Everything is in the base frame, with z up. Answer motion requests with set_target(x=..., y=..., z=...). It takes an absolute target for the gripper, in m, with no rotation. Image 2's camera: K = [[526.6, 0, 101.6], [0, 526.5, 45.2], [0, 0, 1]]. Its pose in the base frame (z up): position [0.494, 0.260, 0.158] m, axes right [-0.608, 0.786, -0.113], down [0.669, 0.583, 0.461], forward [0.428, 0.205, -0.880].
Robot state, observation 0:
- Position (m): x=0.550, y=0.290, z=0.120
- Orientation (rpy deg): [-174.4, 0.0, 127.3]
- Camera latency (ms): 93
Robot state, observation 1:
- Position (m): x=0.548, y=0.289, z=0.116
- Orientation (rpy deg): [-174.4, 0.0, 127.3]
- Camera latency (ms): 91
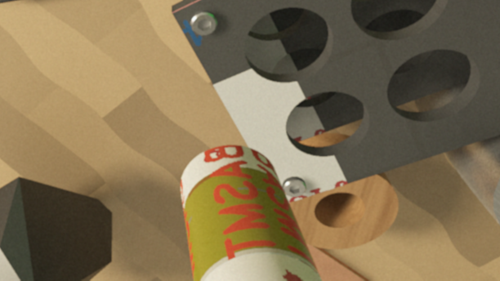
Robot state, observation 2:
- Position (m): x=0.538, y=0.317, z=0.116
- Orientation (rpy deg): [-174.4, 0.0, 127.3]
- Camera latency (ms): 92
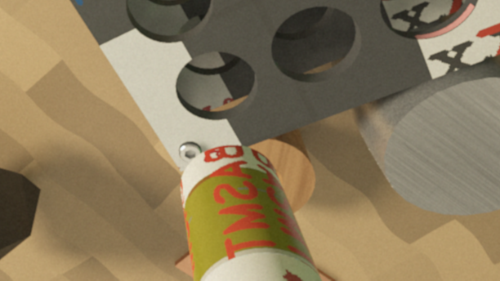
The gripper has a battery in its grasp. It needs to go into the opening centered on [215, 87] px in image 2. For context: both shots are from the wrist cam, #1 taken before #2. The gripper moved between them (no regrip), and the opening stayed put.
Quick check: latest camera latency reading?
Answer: 92 ms
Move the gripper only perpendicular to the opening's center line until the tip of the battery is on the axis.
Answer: set_target(x=0.537, y=0.317, z=0.116)
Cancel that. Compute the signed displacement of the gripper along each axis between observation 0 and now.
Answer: x=-0.012, y=0.027, z=-0.004
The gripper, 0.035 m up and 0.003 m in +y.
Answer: set_target(x=0.538, y=0.320, z=0.151)
